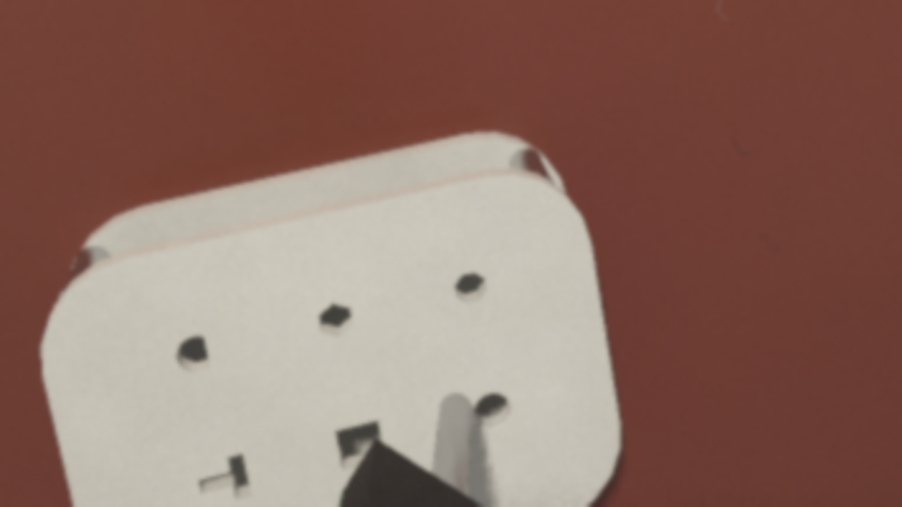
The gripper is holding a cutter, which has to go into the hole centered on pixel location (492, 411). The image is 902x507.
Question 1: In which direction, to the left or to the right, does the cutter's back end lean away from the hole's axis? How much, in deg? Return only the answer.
9 degrees left
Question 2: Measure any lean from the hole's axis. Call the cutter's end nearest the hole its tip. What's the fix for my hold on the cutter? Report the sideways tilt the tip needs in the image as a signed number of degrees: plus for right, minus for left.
-9°
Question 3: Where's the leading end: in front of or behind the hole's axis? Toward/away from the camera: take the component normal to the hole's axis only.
In front
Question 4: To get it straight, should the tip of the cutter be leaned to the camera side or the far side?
Lean it 8° to the camera side.
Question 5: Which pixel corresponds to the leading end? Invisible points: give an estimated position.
x=456, y=407
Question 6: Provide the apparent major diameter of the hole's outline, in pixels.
38
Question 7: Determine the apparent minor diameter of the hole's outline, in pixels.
33
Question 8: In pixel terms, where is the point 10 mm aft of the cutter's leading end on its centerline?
x=452, y=448
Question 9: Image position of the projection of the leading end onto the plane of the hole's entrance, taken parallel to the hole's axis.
x=449, y=377
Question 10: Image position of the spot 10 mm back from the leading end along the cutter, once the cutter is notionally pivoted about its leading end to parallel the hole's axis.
x=466, y=455
